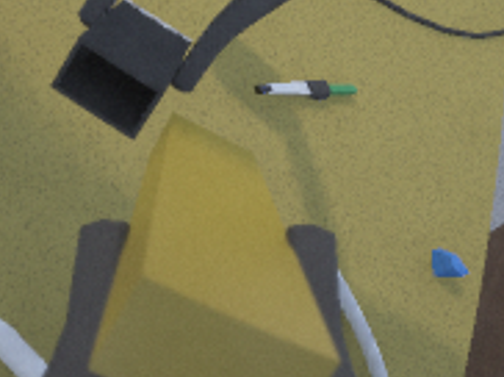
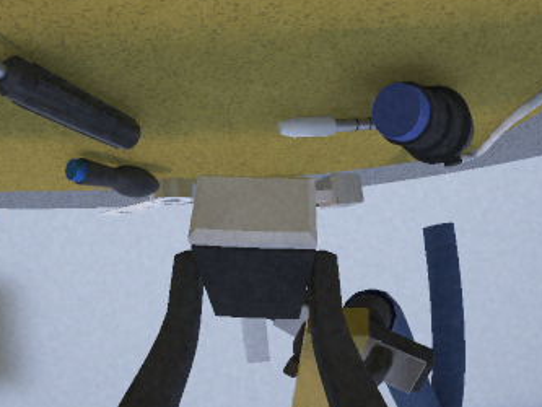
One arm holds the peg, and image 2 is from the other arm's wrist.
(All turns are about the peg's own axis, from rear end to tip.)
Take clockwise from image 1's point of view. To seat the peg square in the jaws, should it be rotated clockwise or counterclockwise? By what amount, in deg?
Counterclockwise, 26 deg
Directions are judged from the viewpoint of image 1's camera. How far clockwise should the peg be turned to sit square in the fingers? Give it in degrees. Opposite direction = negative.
-26
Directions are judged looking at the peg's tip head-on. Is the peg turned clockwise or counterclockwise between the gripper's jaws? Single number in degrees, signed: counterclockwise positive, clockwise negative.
26
